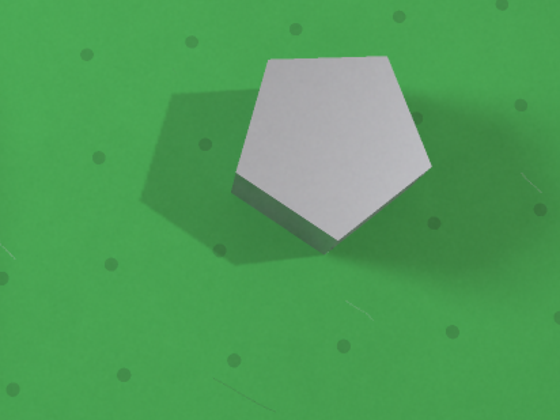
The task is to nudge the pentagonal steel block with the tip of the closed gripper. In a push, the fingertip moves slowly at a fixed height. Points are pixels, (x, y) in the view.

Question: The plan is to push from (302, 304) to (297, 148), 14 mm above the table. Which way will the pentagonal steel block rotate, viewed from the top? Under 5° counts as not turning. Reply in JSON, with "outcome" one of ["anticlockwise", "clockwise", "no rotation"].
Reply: {"outcome": "clockwise"}
